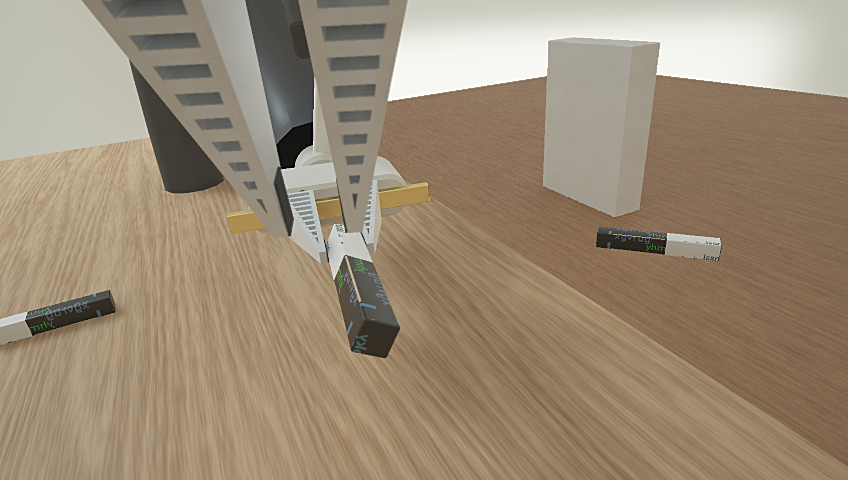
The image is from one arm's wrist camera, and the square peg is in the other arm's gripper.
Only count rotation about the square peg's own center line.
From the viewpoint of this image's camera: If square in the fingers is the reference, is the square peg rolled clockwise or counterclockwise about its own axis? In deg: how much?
28° clockwise
